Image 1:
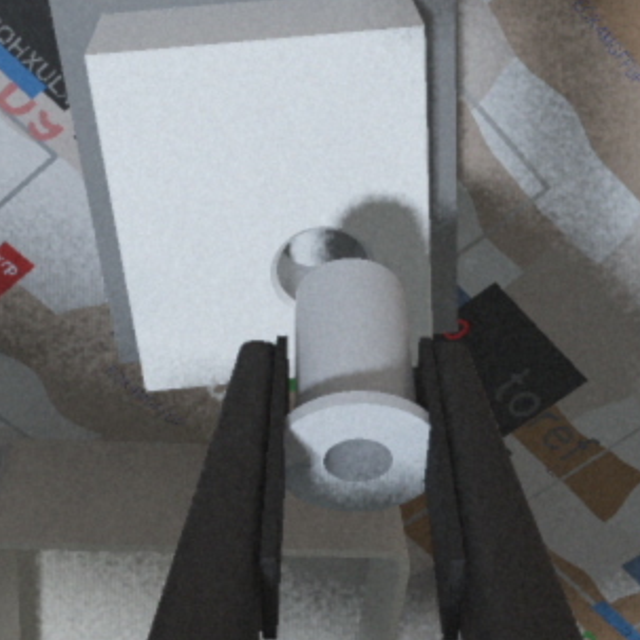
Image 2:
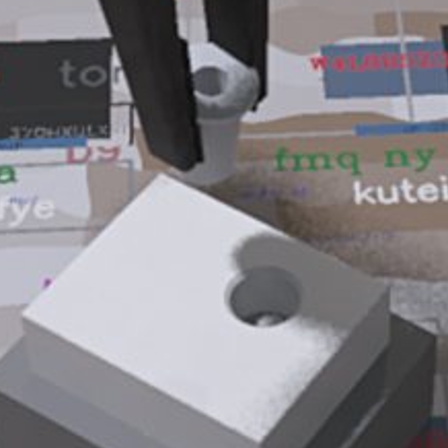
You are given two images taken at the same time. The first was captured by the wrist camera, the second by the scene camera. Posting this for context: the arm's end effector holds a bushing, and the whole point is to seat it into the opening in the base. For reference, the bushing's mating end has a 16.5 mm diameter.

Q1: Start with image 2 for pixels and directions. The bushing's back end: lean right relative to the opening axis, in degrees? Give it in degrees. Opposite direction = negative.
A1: 6
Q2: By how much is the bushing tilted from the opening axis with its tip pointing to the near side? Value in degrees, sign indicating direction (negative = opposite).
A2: -9
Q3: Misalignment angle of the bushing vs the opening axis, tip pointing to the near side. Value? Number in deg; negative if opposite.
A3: -9
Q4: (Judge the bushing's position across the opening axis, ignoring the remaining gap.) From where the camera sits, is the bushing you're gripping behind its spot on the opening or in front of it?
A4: Behind
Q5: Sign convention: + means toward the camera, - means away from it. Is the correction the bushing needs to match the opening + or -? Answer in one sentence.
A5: The correction is +.
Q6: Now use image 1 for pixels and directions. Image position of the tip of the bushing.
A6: (349, 298)
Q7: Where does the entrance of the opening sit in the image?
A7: (323, 272)
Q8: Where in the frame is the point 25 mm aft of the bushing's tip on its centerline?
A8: (356, 432)
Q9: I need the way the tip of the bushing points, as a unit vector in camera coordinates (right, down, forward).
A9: [-0.01, -0.60, 0.80]
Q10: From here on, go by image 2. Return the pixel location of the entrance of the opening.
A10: (264, 296)
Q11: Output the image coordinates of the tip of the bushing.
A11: (202, 156)
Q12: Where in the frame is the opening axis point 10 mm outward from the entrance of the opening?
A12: (263, 270)
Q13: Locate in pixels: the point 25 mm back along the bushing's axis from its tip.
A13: (209, 92)
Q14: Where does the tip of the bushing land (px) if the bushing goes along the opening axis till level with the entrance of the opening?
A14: (210, 259)
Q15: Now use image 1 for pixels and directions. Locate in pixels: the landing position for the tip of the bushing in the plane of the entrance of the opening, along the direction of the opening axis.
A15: (331, 185)
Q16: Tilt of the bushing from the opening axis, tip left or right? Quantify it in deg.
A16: right, 4°
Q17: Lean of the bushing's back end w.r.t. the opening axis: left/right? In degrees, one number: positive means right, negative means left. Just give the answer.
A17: -4
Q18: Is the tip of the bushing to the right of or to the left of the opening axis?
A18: right
